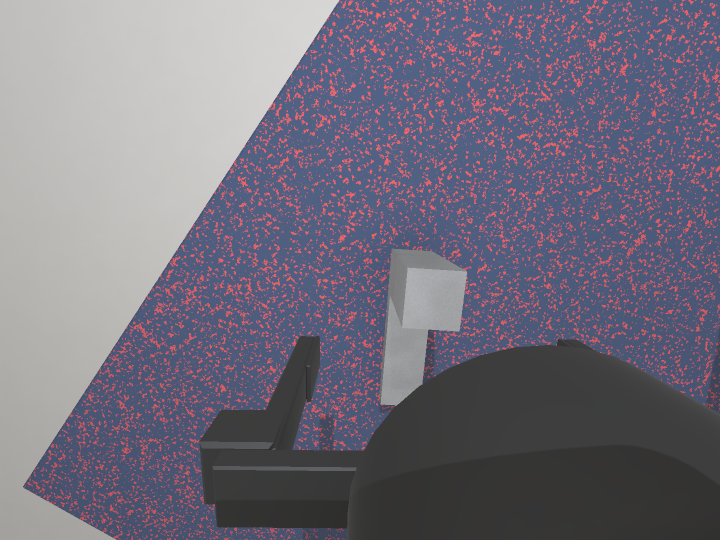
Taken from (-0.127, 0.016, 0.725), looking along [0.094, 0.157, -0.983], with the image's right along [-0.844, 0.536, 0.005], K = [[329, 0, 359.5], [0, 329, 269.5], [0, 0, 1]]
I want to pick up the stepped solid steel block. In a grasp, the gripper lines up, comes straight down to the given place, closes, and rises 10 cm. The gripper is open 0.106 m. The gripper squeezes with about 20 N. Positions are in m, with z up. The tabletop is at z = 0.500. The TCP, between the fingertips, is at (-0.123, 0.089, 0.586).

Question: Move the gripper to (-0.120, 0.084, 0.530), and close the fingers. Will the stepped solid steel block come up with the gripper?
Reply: Yes

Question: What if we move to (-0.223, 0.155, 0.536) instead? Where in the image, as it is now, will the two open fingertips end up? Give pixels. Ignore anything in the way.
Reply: (528, 317) and (703, 320)

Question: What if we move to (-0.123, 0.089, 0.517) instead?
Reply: (332, 305) and (493, 308)

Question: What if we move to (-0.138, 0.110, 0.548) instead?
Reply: (369, 337) and (555, 340)

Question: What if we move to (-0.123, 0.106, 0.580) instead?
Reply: (341, 373) and (563, 375)

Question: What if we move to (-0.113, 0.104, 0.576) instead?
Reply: (321, 376) and (537, 378)

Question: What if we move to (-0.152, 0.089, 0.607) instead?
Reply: (376, 335) and (653, 338)

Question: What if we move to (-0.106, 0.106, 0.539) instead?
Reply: (320, 353) and (495, 356)
